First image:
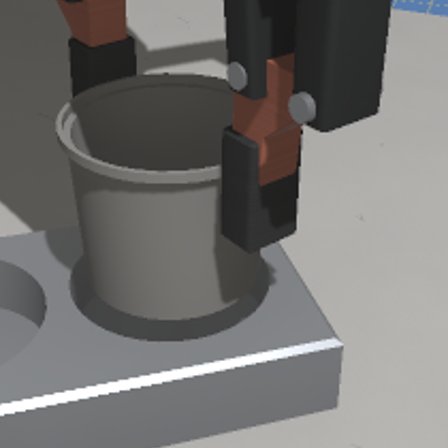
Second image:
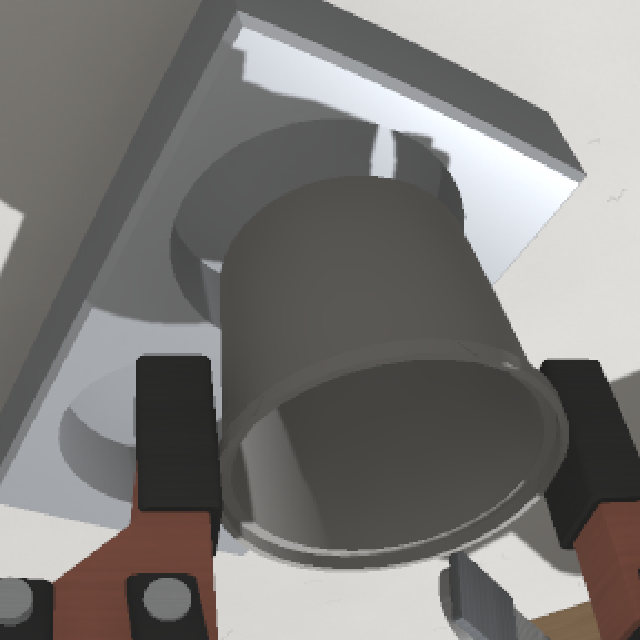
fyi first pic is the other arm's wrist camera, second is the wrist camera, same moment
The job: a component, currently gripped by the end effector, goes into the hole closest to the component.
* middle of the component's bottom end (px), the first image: x=173, y=265
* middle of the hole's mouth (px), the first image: x=170, y=276
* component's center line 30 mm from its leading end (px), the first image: x=170, y=142
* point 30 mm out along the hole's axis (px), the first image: x=167, y=157
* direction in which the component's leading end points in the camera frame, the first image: [-0.03, 0.86, 0.50]
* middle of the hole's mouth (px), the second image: x=320, y=246
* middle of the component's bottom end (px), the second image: x=345, y=278
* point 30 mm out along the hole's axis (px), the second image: x=355, y=403
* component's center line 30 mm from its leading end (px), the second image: x=386, y=444
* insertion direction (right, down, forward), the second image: [0.00, -0.77, 0.64]
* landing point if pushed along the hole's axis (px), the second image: x=339, y=254
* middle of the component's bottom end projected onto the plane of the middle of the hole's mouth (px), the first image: x=173, y=285
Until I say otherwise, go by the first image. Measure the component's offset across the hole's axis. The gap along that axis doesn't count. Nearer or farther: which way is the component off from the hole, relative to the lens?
Nearer
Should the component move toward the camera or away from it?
away
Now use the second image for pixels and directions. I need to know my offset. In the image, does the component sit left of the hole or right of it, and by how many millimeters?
Right of it, 2.5 mm
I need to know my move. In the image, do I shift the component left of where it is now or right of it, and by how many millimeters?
Left of it, 2.5 mm
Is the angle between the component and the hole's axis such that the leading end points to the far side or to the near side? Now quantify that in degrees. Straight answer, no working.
near side, 0.1°
